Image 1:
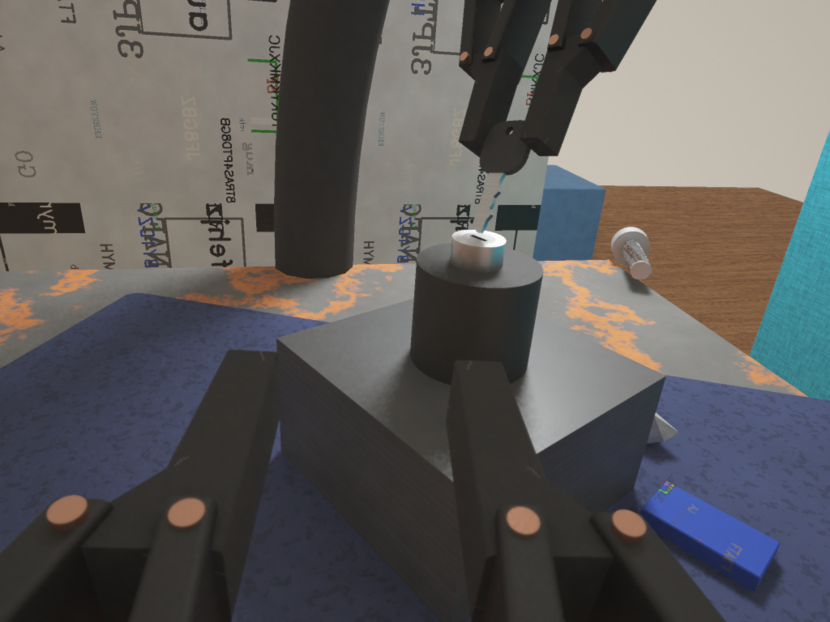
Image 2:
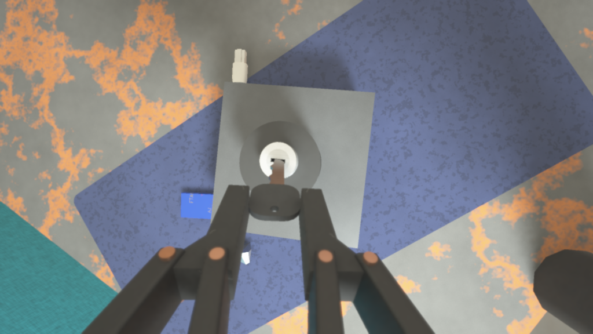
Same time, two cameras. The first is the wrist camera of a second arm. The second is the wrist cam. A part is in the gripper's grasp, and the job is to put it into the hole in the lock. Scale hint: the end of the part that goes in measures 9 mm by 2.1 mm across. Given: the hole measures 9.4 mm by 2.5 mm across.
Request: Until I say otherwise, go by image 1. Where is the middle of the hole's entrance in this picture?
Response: (478, 238)

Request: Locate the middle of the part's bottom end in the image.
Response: (479, 232)

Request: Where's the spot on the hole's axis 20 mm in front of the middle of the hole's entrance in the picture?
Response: (484, 192)

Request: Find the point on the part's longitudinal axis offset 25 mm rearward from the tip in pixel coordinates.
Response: (496, 178)

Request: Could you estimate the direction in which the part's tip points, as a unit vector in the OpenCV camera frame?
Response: [-0.30, 0.95, -0.07]

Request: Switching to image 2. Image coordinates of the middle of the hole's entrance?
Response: (277, 160)

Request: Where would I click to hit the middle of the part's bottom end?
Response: (277, 160)

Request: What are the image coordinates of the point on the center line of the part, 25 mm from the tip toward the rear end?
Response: (275, 183)

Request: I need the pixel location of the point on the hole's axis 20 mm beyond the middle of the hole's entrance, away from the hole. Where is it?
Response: (271, 160)

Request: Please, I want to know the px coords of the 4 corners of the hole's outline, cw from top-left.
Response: (270, 158), (285, 159), (284, 163), (270, 161)

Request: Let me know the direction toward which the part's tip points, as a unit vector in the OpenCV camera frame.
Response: [-0.04, -0.52, 0.85]

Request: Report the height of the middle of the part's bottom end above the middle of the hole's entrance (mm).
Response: 2.5

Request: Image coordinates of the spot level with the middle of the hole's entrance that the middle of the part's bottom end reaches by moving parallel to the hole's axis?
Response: (277, 160)

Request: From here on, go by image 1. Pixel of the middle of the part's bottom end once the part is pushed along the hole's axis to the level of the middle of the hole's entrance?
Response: (478, 238)

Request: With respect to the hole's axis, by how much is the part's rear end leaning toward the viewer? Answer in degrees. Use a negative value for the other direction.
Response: -30

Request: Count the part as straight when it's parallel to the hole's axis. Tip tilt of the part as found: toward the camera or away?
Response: As found, the tip is tilted 30° toward the camera.

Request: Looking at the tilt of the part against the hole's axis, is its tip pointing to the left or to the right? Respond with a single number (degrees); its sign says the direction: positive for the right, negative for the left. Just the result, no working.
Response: -11

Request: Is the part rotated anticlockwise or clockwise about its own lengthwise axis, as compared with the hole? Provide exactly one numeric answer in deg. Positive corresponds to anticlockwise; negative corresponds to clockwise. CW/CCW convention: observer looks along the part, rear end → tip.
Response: 0
